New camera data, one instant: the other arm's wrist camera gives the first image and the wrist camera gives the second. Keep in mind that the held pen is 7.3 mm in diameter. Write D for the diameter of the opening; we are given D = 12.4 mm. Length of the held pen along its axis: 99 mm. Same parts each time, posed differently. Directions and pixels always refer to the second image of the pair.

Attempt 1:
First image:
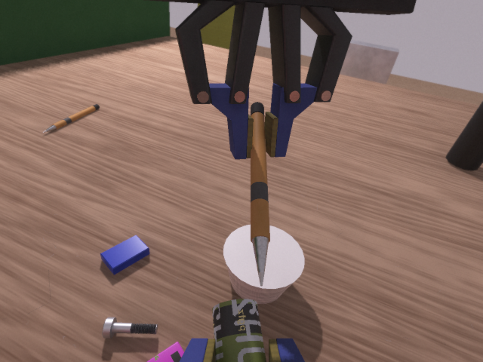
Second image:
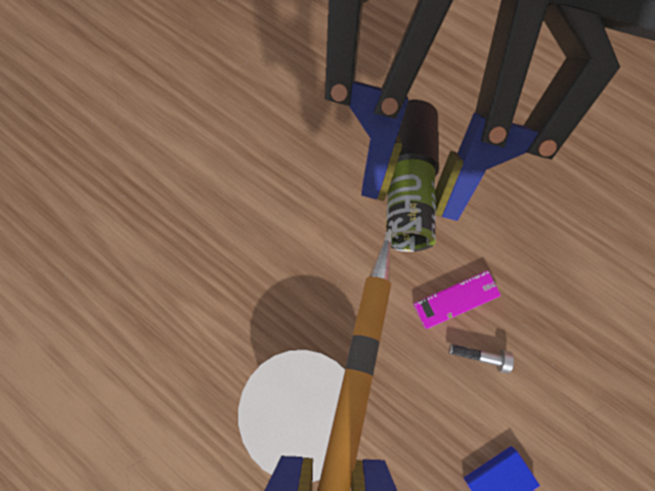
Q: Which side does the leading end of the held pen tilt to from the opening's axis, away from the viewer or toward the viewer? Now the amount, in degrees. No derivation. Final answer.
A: Away, 2 degrees
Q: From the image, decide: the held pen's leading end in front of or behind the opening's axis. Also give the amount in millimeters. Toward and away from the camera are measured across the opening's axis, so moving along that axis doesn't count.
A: In front, 13.0 mm
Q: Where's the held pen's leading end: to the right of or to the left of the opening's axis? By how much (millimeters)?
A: Left, 6.3 mm
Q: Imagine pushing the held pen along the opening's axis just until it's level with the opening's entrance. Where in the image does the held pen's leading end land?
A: (390, 222)

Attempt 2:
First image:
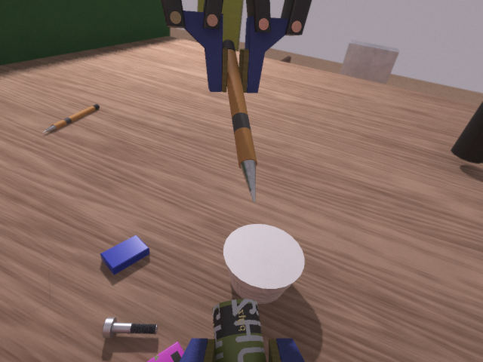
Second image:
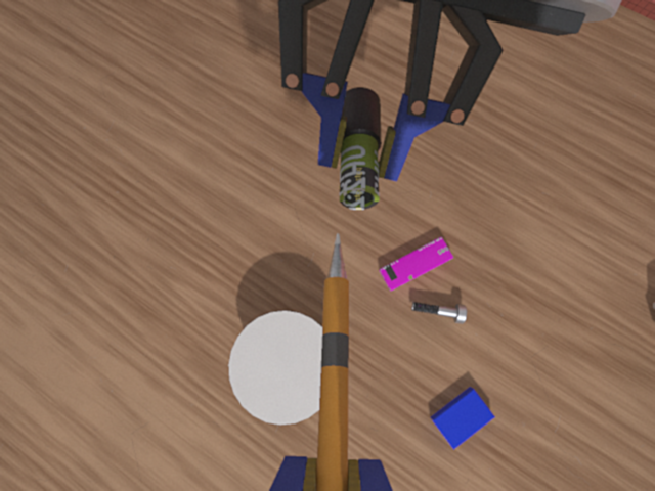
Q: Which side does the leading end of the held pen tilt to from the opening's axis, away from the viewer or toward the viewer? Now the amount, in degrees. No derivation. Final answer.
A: Away, 5 degrees
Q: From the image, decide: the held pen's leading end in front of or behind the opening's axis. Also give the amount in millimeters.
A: In front, 23.9 mm
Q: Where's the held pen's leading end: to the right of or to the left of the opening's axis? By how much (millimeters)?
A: Left, 7.3 mm
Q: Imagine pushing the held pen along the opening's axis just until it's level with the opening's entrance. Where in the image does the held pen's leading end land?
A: (340, 161)

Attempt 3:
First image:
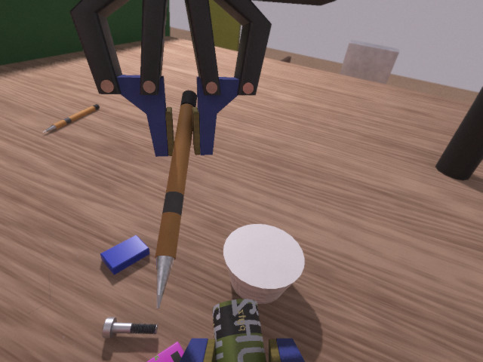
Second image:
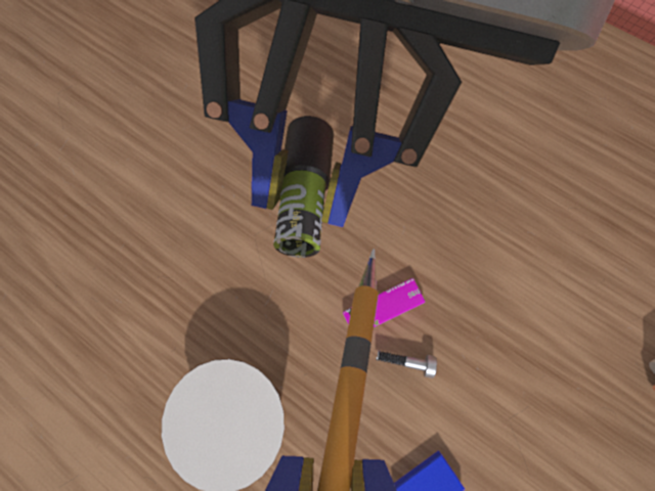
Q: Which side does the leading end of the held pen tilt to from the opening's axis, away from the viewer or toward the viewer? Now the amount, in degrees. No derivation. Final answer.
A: Away, 10 degrees
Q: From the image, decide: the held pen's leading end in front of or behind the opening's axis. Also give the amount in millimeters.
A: In front, 4.4 mm
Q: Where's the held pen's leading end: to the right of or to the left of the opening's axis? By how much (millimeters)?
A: Right, 26.1 mm
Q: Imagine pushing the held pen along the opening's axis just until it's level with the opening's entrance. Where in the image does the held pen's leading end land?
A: (373, 247)
